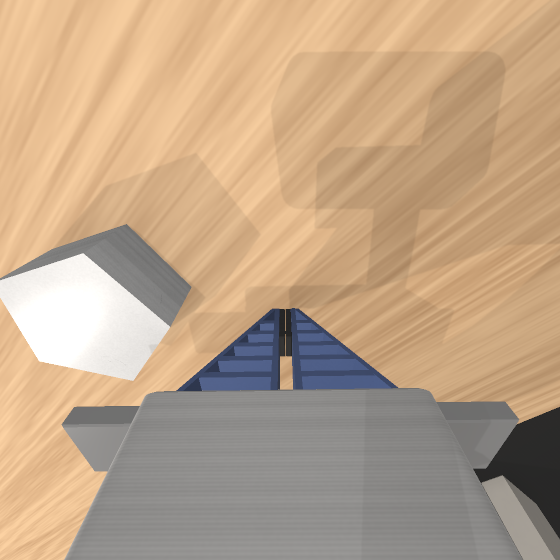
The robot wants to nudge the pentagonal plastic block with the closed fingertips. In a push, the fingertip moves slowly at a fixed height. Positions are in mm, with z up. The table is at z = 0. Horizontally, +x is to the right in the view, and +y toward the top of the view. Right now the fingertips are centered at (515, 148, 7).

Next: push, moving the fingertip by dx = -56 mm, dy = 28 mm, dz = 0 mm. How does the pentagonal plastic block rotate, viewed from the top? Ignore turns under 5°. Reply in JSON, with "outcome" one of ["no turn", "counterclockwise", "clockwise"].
{"outcome": "counterclockwise"}

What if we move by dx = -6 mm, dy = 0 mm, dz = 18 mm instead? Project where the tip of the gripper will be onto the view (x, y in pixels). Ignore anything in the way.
(271, 345)
